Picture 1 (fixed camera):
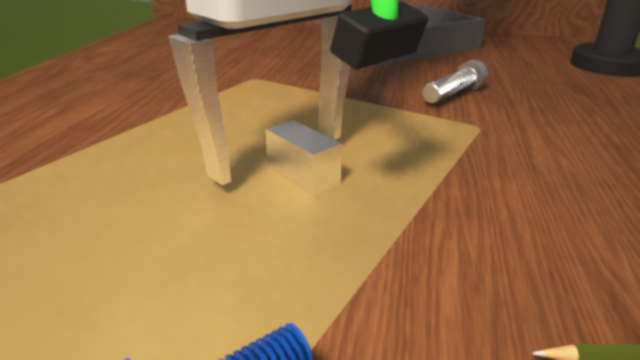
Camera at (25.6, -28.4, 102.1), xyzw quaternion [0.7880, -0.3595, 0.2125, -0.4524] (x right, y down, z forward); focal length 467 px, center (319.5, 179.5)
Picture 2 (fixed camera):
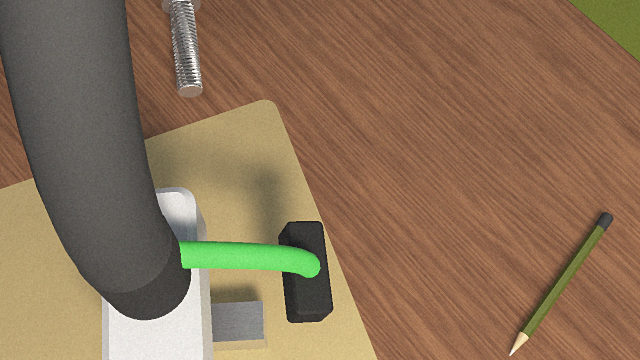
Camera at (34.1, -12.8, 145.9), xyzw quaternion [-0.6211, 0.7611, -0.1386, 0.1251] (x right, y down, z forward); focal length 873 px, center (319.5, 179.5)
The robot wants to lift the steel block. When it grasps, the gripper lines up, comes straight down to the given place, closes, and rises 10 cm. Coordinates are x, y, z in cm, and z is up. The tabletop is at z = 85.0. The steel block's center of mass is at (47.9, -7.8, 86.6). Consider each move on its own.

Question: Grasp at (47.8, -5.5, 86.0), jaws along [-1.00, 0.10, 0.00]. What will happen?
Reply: It's held firmly, and lifts cleanly.

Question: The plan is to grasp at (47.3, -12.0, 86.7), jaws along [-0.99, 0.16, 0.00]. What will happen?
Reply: The fingers miss it, and close on air.

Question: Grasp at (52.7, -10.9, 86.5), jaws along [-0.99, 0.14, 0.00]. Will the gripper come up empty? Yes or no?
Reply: Yes

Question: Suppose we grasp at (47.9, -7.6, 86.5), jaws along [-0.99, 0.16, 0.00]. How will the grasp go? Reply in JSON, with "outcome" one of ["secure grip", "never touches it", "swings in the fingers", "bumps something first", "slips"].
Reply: {"outcome": "secure grip"}

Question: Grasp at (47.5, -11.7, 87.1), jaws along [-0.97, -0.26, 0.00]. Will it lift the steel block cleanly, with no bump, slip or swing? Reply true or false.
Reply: false

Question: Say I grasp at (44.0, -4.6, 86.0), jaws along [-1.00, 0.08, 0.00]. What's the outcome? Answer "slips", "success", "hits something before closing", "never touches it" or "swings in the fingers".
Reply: hits something before closing

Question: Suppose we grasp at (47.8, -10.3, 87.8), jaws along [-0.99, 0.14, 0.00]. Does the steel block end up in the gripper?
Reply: Yes.

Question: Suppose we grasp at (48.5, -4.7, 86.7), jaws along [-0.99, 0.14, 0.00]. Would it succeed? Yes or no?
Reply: Yes

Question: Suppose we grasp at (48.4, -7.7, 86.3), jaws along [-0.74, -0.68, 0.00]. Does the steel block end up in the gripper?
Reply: Yes.

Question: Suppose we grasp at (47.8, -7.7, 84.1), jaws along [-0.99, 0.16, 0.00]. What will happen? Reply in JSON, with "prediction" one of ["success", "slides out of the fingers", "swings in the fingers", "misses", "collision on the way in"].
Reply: {"prediction": "collision on the way in"}

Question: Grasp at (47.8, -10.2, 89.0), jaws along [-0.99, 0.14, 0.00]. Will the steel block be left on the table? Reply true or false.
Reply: true
